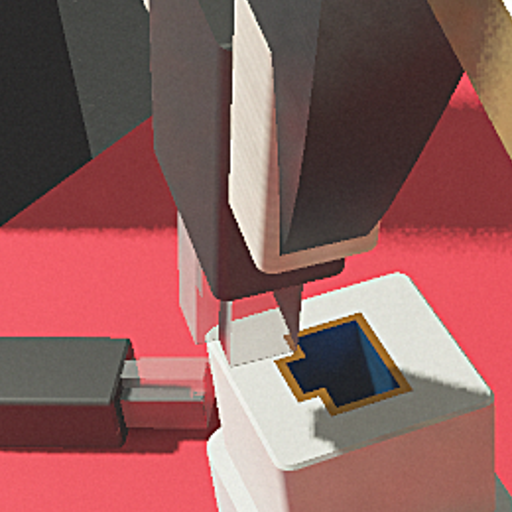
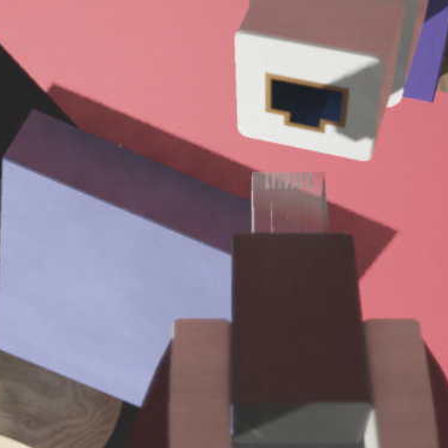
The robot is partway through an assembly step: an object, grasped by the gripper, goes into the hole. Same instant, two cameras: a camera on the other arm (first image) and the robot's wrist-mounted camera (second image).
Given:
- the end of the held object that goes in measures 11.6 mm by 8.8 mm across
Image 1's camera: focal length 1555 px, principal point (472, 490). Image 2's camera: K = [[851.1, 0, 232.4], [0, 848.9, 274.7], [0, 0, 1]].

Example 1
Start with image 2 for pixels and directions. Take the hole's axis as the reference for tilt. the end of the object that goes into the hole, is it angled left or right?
left
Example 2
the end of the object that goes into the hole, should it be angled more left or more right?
right
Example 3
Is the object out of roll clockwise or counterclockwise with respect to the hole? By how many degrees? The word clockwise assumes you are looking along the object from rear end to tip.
1 degree clockwise
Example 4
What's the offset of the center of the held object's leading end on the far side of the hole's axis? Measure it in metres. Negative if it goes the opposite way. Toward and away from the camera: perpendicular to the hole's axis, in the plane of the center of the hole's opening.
0.010
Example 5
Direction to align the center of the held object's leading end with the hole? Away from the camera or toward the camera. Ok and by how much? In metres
0.010 m toward
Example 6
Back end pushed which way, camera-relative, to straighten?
Away from the camera.
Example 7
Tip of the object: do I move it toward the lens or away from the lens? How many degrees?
Toward the lens, 6°
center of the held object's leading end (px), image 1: (243, 312)
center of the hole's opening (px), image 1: (346, 362)
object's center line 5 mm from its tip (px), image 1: (244, 280)
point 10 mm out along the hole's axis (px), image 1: (338, 284)
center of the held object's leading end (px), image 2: (287, 184)
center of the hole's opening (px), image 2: (305, 100)
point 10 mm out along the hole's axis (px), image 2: (289, 144)
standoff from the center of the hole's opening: 0.010 m
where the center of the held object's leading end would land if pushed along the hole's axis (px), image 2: (302, 142)
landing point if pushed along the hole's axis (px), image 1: (255, 390)
